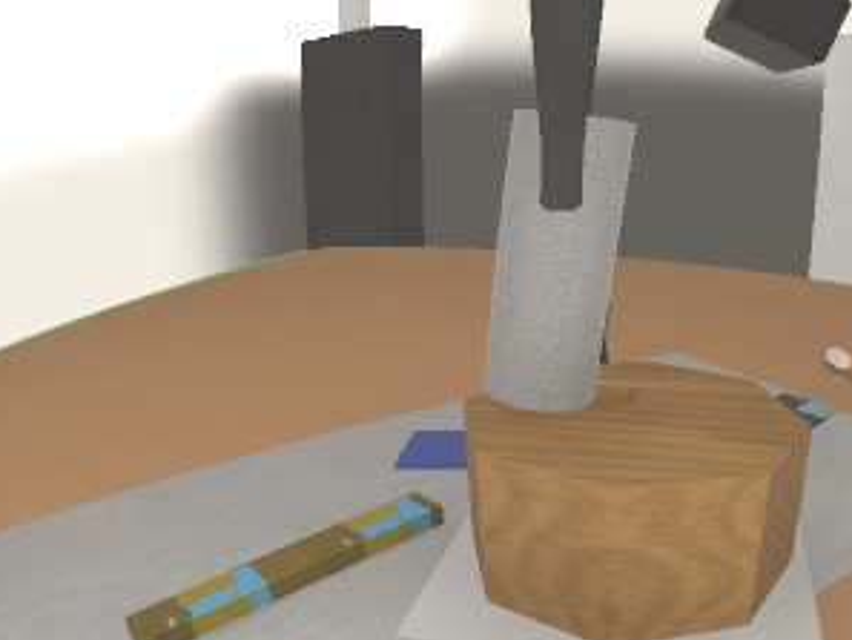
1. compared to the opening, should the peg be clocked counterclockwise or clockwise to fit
clockwise
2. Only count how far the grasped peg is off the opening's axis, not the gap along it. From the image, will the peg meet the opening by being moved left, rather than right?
No
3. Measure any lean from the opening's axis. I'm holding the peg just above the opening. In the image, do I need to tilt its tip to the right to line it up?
Yes
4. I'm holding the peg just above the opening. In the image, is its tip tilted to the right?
No
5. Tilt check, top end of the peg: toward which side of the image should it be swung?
Left
